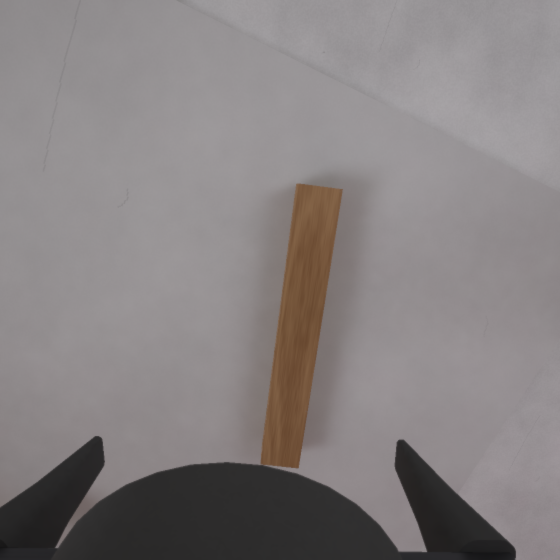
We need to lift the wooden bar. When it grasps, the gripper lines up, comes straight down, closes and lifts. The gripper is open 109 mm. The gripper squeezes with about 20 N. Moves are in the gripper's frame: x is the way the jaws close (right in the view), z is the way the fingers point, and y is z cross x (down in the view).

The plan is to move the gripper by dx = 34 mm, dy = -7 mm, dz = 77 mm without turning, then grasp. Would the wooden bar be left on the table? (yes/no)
no
